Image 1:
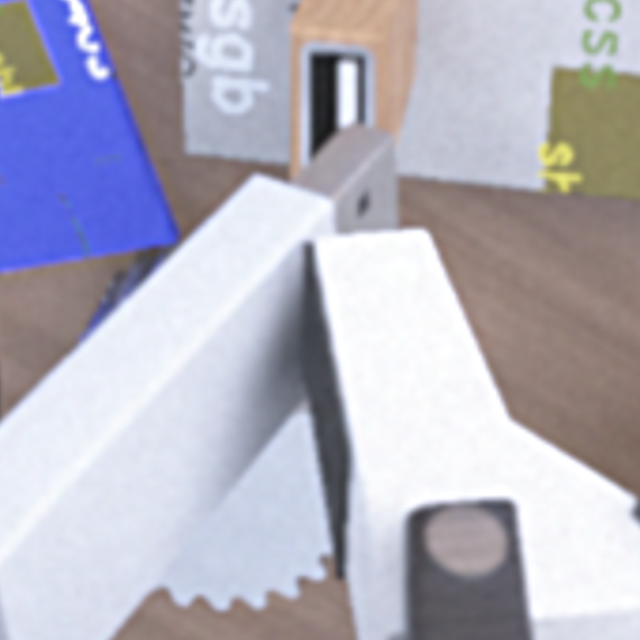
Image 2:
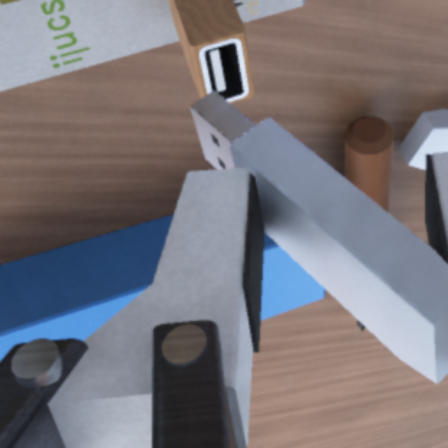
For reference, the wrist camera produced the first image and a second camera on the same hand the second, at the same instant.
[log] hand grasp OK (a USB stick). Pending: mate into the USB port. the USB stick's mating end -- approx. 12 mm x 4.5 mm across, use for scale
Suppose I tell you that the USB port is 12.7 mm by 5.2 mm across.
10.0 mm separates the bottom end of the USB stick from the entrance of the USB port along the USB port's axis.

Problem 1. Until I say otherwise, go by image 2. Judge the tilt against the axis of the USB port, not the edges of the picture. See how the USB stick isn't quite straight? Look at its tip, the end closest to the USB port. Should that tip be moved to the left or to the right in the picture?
Right
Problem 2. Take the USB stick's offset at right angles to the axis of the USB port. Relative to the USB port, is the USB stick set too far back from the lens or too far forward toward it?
Too far forward toward the lens, 1.1 mm.
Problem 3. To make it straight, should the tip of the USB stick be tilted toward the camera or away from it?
The tip should be tilted 3° toward the camera.
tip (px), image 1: (375, 183)
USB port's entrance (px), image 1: (337, 113)
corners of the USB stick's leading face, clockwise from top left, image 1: (349, 118), (396, 133), (400, 247), (355, 231)
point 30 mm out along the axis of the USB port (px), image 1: (267, 315)
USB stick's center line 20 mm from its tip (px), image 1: (244, 326)
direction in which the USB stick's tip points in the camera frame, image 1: [0.55, -0.42, 0.72]
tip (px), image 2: (209, 124)
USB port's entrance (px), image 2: (224, 73)
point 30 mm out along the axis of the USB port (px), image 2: (281, 220)
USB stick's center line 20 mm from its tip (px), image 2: (291, 196)
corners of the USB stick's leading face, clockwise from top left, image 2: (188, 105), (213, 88), (228, 142), (204, 158)
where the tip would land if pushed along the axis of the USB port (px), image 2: (193, 79)
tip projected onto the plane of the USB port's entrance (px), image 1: (391, 124)
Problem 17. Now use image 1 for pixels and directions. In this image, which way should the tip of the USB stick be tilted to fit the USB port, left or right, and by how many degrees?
Left, 19 degrees
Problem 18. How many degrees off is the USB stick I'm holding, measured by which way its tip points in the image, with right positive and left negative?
19°
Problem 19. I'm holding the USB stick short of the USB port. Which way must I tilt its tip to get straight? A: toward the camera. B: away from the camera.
B
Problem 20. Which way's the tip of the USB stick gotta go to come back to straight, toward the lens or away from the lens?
Away
